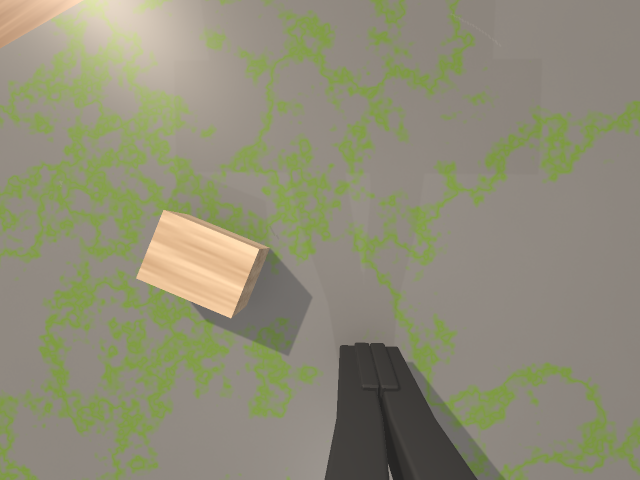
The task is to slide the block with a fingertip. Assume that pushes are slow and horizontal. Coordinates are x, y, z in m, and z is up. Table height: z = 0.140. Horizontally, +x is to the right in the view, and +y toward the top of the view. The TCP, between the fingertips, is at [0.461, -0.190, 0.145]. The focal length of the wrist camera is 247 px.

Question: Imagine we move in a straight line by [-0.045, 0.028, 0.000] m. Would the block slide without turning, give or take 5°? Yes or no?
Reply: Yes
